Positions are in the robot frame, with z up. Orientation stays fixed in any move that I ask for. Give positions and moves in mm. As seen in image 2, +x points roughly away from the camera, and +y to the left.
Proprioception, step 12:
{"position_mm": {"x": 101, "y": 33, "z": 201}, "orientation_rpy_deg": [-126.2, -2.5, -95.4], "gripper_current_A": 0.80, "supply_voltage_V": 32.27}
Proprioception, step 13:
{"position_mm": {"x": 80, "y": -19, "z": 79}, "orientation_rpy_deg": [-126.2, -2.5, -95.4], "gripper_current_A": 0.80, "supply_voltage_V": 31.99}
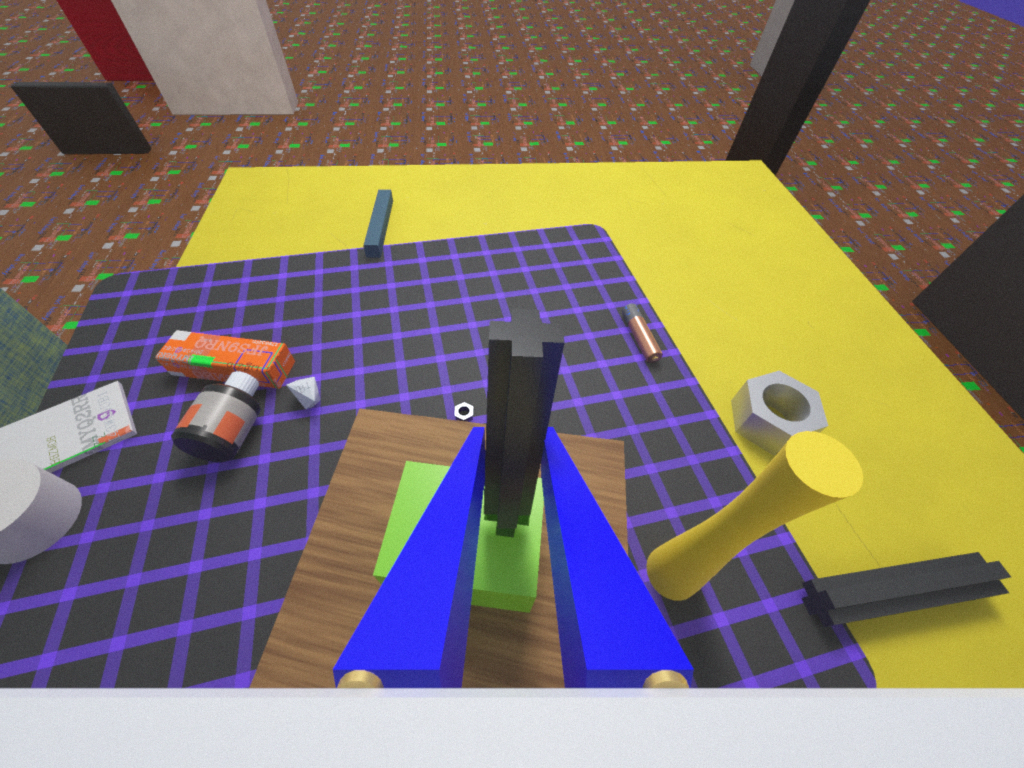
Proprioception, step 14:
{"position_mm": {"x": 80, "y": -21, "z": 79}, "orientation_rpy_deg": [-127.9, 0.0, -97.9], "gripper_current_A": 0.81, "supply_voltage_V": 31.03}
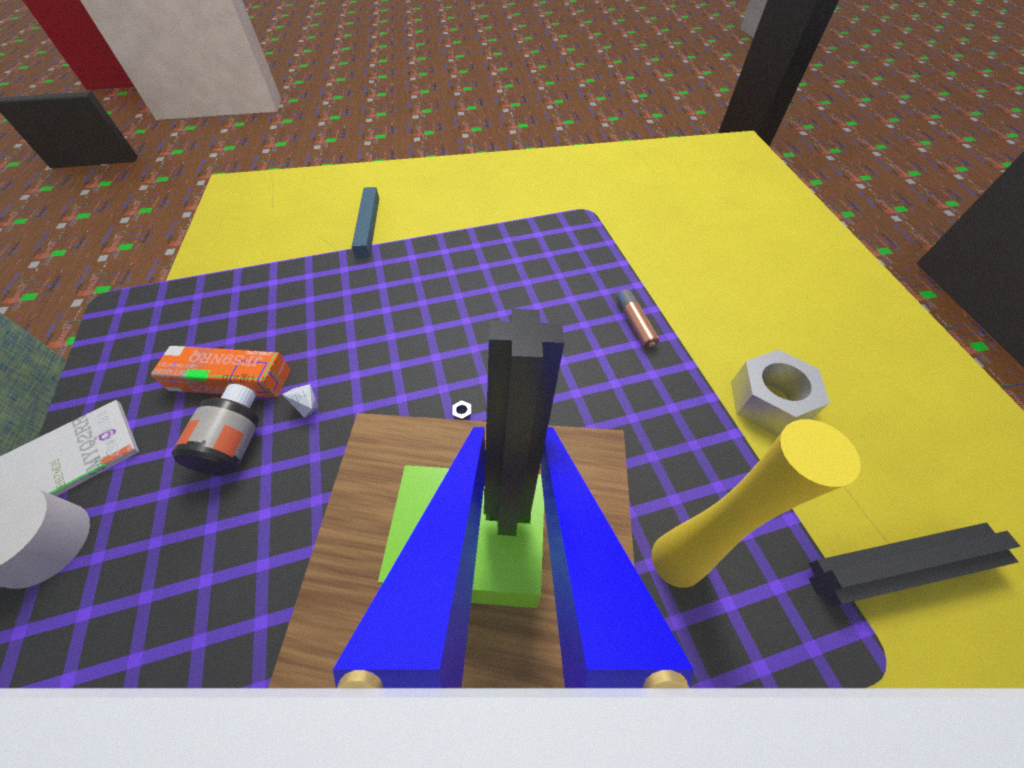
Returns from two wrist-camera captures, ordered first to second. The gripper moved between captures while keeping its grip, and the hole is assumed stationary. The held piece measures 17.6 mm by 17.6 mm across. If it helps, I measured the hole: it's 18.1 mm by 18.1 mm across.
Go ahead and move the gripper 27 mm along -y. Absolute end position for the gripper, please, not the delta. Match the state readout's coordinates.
{"x": 80, "y": -48, "z": 79}

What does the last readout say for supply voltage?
31.03 V
